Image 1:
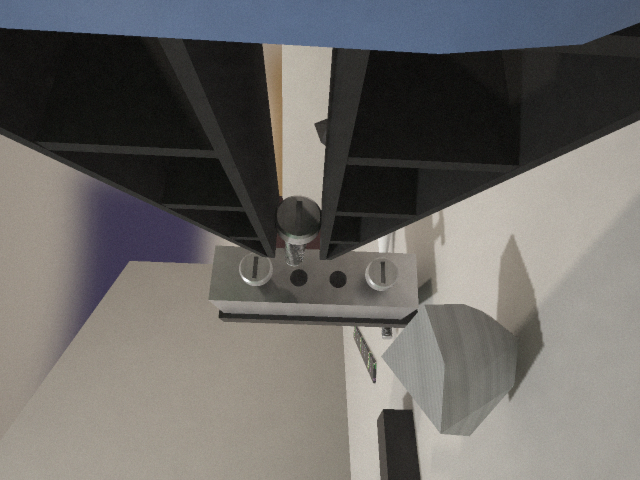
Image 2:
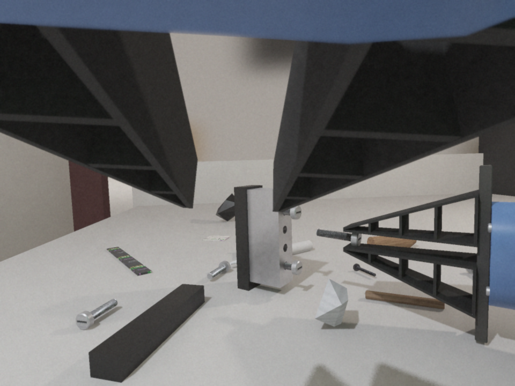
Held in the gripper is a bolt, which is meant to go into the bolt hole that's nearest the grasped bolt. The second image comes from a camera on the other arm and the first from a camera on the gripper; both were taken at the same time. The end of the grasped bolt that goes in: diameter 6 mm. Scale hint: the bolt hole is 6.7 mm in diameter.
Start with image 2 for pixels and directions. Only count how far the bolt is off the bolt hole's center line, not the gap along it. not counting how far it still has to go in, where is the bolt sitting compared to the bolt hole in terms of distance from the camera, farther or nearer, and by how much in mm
nearer, 1.0 mm
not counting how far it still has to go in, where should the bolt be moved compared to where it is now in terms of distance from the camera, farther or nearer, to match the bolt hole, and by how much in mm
farther, 1.0 mm
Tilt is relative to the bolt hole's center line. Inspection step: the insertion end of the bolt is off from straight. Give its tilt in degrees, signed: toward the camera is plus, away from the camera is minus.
2°
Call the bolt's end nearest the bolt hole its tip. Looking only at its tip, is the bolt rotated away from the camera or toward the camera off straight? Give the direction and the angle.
Toward the camera, 2°
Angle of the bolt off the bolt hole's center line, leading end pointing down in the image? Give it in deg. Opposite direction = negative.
-3
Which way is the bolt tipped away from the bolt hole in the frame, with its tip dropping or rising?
rising
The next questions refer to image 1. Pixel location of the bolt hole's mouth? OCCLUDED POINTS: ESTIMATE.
[298, 277]
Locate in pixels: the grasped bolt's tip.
[294, 257]
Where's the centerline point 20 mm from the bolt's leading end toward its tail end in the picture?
[296, 233]
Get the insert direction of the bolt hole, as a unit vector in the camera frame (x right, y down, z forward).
[-0.05, 0.34, 0.94]
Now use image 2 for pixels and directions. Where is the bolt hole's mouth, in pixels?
[284, 229]
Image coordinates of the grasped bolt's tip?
[317, 232]
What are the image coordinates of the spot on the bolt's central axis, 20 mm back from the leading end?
[343, 236]
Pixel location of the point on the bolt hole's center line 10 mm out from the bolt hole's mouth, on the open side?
[296, 230]
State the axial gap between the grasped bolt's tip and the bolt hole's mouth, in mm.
28.6
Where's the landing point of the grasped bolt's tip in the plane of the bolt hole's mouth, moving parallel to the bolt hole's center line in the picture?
[284, 228]
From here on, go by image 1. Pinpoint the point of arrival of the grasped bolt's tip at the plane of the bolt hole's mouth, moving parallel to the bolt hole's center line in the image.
[296, 279]
